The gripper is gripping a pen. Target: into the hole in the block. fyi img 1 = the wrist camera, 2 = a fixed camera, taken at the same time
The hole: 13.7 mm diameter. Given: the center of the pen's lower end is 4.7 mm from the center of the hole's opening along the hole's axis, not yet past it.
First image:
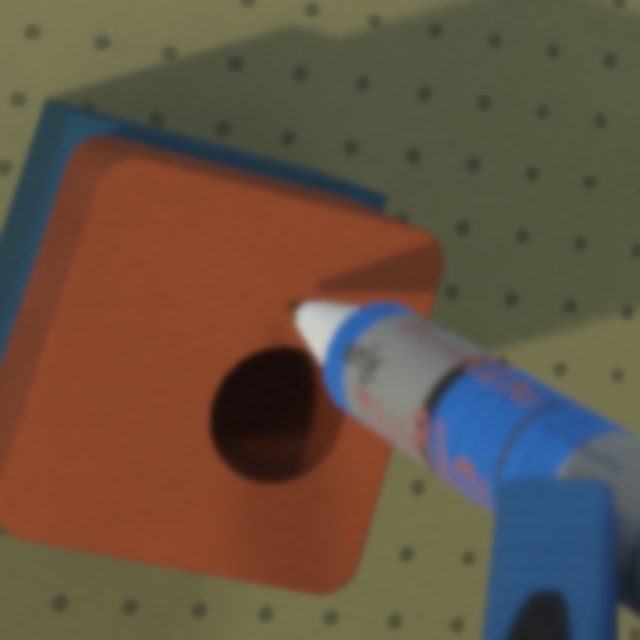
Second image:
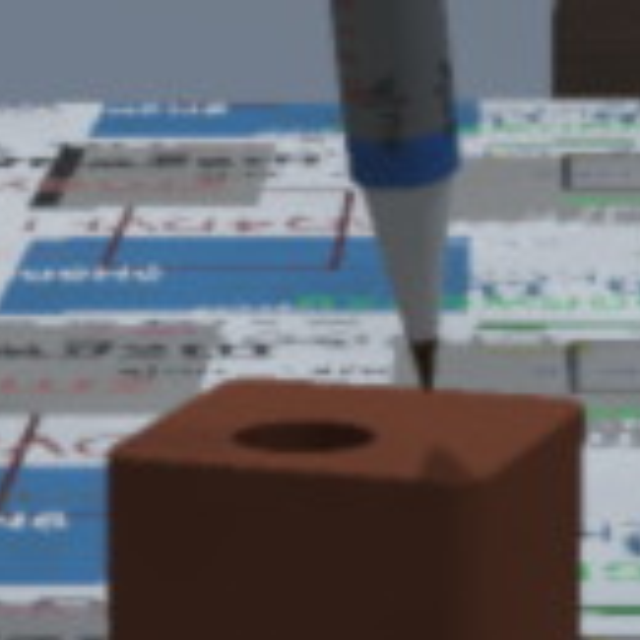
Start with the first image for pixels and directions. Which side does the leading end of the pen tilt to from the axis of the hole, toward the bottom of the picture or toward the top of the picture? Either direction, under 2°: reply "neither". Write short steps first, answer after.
Leading end at [291, 304]
50 mm back along its center line: [523, 450]
If it were straight, that would be at [410, 394]
The difference has a component of 68.1 px toward the bottom of the picture
At about 13.3 px/mm, that's 68.1 / 13.3 = 5.1 mm
Its back end leans asin(5.1 / 50) = 6° that way, so its leading end points toward the top of the picture
Answer: Up

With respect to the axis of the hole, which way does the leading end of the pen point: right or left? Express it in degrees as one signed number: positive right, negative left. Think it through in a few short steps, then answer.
Leading end at [291, 304]
50 mm back along its center line: [523, 450]
If it were straight, that would be at [410, 394]
The difference has a component of 117.8 px right
At about 12.64 px/mm, that's 117.8 / 12.64 = 9.3 mm
Its back end leans asin(9.3 / 50) = 11° that way, so its leading end points left
Answer: -11

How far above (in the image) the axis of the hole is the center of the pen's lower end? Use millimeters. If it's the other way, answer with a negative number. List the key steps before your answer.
Leading end at [291, 304], hole at [277, 414]
Gap along the axis ≈ 4.7 mm
Pushed straight in, it lands at [282, 298]
Its miss has a component of 116.0 px toward the top of the picture
Scale that way ≈ 10.04 px/mm
Offset = 116.0 / 10.04 = 11.6 mm
Answer: 11.6

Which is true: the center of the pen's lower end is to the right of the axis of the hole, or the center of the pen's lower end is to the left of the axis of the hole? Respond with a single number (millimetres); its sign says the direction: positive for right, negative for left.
0.2
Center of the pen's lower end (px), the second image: [427, 388]
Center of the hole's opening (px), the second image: [304, 436]
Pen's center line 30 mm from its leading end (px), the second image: [395, 79]
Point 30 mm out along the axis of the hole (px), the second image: [305, 114]
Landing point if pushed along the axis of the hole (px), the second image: [427, 437]

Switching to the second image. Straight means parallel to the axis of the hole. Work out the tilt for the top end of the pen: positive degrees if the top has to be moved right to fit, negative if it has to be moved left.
+6°

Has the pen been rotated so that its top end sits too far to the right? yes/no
no
